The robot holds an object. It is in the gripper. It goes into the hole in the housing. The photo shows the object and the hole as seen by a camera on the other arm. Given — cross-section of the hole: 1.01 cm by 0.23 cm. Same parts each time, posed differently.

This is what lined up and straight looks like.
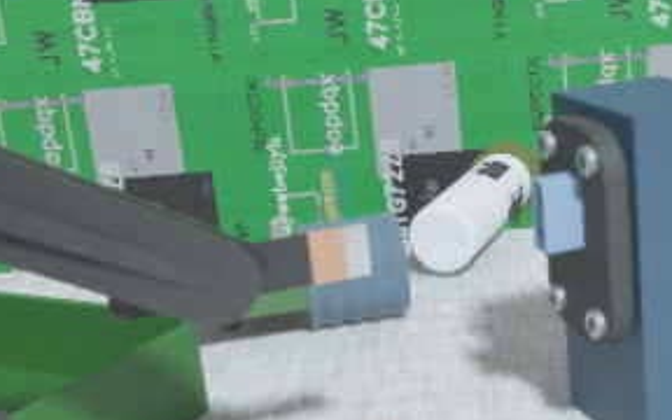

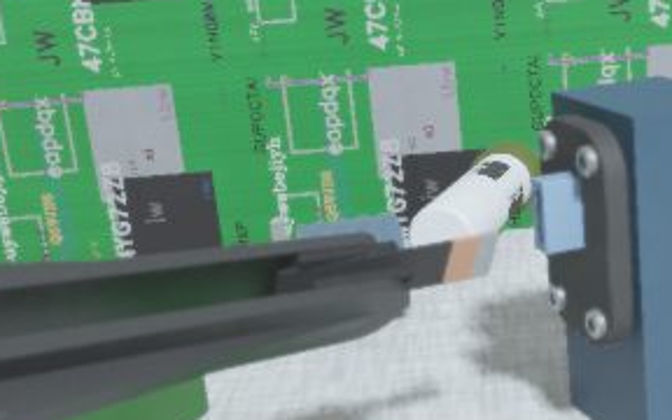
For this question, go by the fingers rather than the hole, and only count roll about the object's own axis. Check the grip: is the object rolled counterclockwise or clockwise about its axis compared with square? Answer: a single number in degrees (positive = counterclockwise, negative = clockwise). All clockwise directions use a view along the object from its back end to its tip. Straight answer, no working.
20
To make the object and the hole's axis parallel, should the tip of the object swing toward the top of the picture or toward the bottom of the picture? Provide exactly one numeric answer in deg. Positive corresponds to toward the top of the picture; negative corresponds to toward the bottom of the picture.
0
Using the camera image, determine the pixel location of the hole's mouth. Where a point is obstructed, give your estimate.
(538, 216)

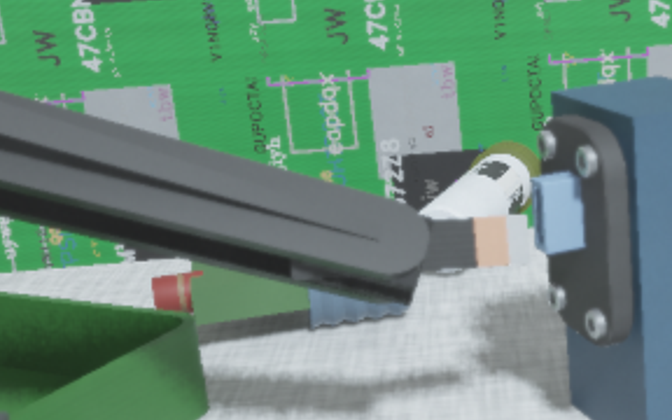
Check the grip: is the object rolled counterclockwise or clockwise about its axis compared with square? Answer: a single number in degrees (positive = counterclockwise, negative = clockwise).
-22
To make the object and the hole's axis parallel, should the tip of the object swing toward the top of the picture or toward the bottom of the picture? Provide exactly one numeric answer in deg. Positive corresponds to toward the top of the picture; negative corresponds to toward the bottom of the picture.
7
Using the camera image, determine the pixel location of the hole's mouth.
(538, 216)
